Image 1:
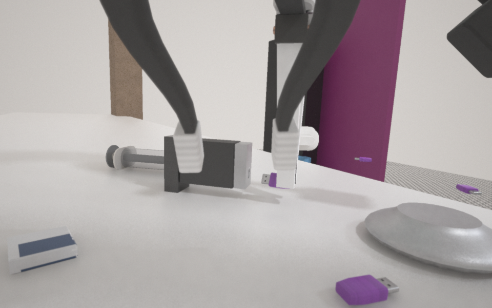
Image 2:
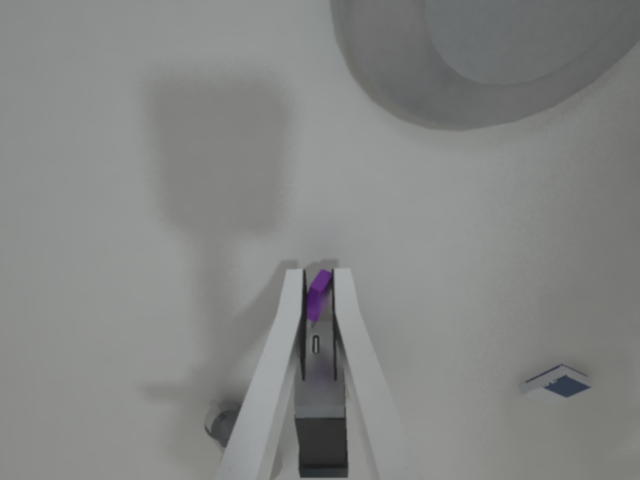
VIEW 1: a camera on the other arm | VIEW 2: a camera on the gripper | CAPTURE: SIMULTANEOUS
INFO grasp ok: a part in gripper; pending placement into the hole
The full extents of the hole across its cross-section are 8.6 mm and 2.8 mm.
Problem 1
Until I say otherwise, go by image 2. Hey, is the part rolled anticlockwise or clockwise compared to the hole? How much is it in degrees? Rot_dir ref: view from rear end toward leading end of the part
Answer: clockwise, 26 deg
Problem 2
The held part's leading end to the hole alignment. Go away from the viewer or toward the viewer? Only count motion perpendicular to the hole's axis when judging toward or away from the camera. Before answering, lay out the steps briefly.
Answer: Image 2: leading end at (314, 320), hole at (315, 344)
Image 1: leading end at (262, 178), hole at (248, 173)
Let g be the gap along the axis, d the offset away from image 2's camera, and s the offset to the right in image 2
s ≈ 0.0 mm
In image 2 it looks 8.7 mm out along the axis: 0.54 g + 0.84 d = 8.7
In image 1 it looks 11.3 mm out along the axis: 0.97 g + 0.07 d - 0.22 s = 11.3
Solving: g = 11.4 mm, d = 3.0 mm
=> toward
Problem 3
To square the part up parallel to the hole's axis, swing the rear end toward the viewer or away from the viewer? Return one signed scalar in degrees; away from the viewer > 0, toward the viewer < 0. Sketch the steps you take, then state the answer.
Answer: If it were straight, the part would be seen about 36° from end-on
It's seen about 36° from end-on
Its rear end leans 36 - 36 = 0°
=> 0
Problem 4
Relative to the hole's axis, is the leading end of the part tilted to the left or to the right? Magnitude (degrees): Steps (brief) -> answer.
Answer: Leading end at (314, 320)
20 mm back along its center line: (320, 287)
If it were straight, that would be at (311, 287)
The difference has a component of 8.3 px to the right
At about 2.87 px/mm, that's 8.3 / 2.87 = 2.9 mm
Its rear end leans asin(2.9 / 20) = 8° that way, so its leading end points to the left
=> left, 8 deg
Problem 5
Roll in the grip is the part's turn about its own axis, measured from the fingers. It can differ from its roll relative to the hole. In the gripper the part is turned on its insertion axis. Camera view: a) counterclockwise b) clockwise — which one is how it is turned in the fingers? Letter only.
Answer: b
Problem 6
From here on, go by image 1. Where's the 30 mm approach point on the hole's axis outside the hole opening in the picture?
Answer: (285, 177)
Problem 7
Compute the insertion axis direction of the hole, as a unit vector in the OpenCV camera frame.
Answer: [-0.97, -0.08, 0.24]
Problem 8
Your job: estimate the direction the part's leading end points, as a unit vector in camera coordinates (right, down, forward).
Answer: [-0.92, -0.09, 0.38]
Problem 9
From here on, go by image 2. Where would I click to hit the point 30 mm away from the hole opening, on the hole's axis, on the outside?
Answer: (312, 296)
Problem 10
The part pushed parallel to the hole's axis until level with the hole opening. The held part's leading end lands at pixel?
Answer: (315, 337)
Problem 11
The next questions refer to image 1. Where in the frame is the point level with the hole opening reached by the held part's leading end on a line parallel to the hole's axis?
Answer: (248, 177)
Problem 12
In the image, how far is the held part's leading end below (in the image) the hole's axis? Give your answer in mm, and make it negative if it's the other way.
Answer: 3.0
